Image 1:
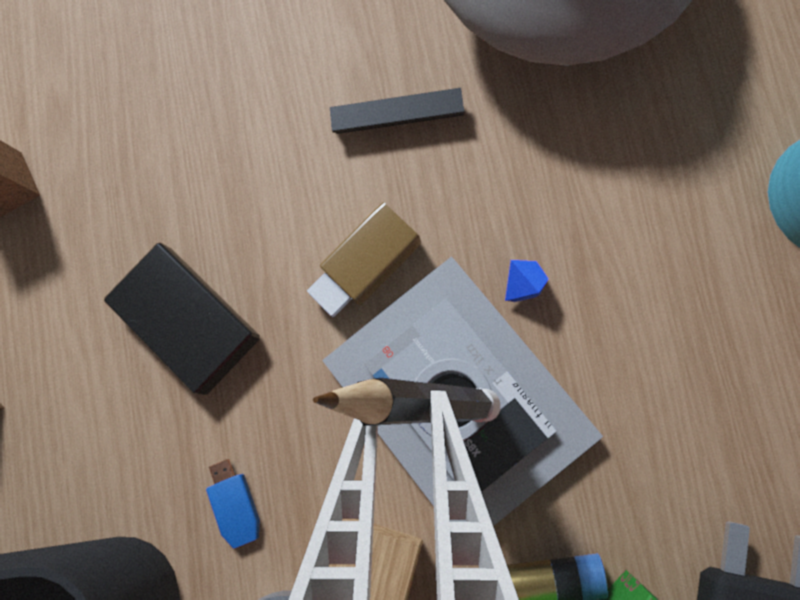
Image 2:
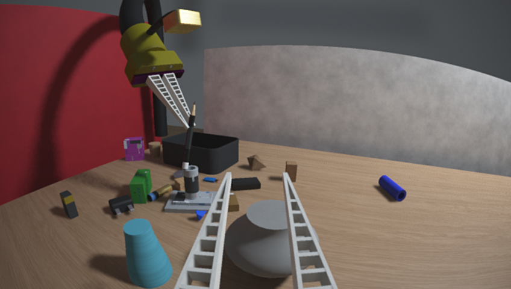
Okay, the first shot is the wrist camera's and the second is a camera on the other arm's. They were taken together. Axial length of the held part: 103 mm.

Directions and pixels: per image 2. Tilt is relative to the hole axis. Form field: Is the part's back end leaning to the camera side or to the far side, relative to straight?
The back end leans 10° to the far side.

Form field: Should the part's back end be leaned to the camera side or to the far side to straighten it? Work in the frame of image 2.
The back end should be leaned 10° to the camera side.

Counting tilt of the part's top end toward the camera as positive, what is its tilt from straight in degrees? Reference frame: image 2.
-10°

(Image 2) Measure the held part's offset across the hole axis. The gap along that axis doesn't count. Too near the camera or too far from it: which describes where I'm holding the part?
Too near the camera.

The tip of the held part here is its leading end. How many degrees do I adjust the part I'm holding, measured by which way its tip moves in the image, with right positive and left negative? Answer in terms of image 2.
11°

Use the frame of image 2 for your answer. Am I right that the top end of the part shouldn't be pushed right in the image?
Yes

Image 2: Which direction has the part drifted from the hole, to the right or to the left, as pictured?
It has drifted to the left.

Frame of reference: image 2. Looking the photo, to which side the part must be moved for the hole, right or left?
Right
